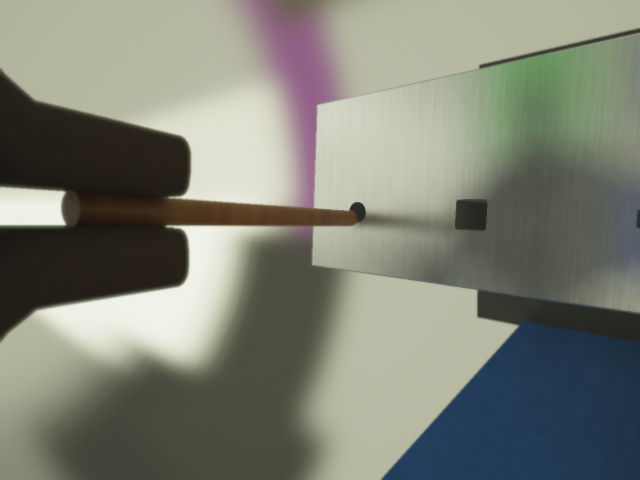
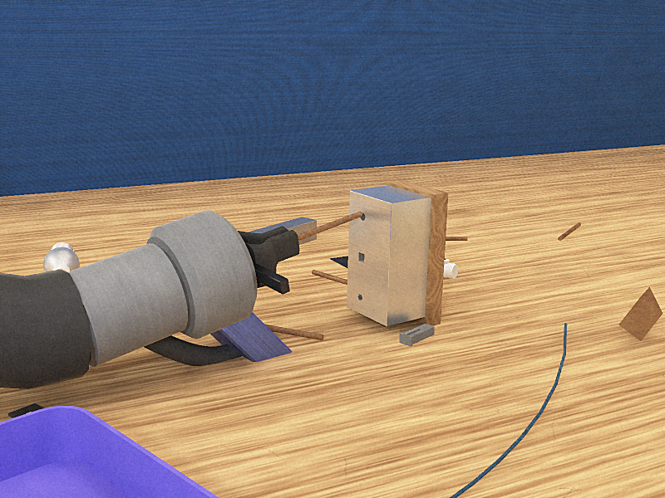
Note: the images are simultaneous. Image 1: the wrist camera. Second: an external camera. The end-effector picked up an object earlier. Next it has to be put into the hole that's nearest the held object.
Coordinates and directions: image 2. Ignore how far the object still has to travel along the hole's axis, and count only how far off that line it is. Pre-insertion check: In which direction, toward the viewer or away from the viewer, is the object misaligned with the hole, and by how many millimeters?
Away from the viewer, 1.1 mm

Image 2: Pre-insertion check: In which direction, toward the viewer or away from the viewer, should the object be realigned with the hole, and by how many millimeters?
Toward the viewer, 1.1 mm

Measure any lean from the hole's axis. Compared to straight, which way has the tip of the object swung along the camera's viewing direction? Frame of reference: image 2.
Toward the camera

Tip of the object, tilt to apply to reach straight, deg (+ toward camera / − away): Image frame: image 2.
-3.1°

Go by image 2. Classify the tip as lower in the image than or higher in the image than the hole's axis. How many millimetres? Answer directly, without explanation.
2.2 mm higher

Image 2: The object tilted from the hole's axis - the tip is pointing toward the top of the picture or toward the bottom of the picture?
up

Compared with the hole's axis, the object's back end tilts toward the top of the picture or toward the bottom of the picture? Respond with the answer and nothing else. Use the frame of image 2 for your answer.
down

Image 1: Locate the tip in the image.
(350, 218)

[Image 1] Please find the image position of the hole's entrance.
(357, 212)

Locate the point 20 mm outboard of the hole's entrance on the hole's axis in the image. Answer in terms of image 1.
(304, 209)

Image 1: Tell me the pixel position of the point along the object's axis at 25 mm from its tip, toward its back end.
(297, 216)

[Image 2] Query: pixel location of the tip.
(360, 213)

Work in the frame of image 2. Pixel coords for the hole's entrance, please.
(362, 216)

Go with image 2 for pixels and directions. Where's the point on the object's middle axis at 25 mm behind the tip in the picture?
(332, 224)

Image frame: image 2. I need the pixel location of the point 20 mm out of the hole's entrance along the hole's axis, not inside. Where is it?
(339, 220)

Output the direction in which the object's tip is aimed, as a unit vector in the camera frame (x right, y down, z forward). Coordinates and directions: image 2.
[0.80, -0.32, 0.51]

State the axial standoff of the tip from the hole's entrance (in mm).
0.5

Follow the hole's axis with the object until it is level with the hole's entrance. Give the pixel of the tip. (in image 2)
(361, 213)

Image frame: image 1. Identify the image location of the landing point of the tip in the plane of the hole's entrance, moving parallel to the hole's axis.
(351, 218)

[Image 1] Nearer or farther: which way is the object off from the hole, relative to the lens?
Farther

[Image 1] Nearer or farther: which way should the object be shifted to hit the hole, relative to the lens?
Nearer
